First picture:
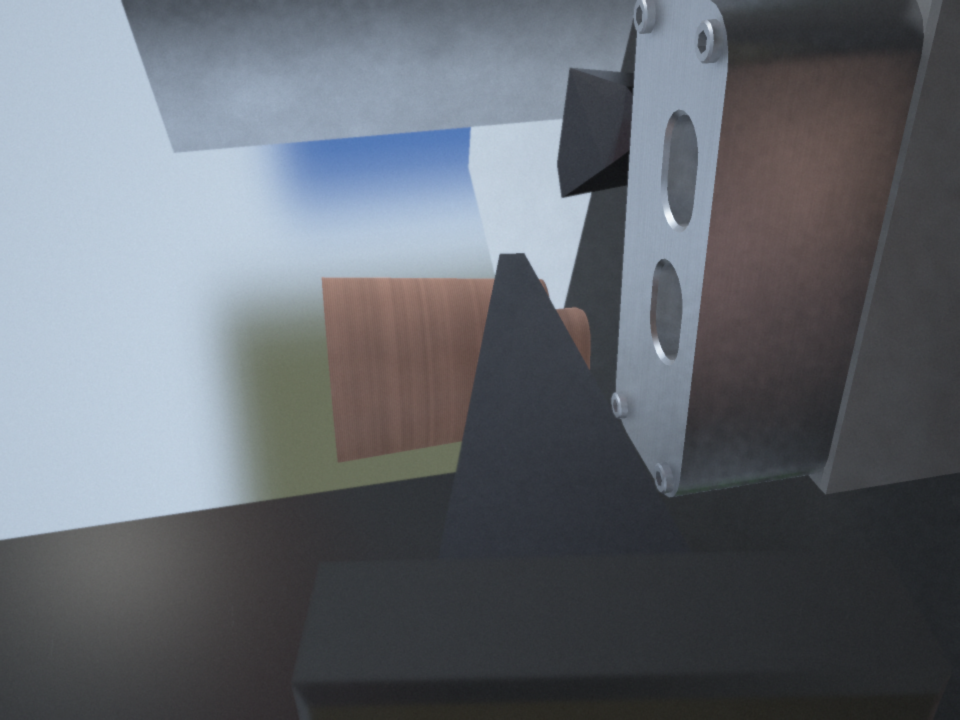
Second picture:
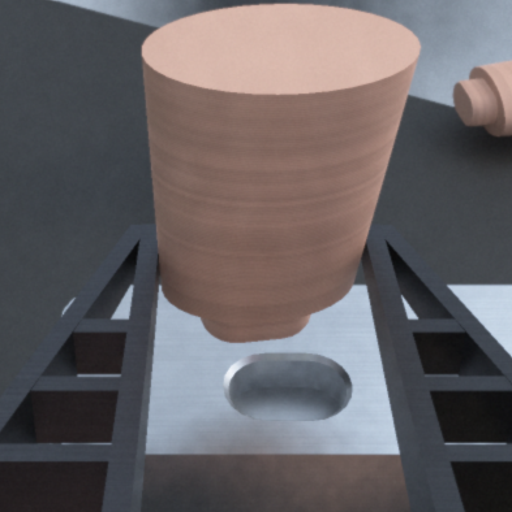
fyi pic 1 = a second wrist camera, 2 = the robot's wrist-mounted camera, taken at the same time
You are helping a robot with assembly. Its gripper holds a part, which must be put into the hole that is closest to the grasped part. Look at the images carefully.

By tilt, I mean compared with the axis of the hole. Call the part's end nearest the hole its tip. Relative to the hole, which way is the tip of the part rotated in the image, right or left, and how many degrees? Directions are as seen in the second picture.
Left, 3 degrees
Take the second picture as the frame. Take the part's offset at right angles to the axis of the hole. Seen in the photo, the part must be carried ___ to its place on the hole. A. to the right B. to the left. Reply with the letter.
A
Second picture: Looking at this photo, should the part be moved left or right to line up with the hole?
It should be moved right.
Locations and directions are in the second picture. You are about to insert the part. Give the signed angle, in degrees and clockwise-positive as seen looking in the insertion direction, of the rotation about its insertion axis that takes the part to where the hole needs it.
+11°
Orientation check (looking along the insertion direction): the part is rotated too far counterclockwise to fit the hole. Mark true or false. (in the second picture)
True
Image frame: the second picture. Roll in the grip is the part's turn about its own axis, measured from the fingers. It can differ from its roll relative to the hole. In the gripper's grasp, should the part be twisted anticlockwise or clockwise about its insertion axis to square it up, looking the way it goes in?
Clockwise
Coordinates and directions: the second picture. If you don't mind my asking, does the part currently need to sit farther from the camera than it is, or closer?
farther
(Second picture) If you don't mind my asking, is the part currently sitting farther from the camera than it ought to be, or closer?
closer
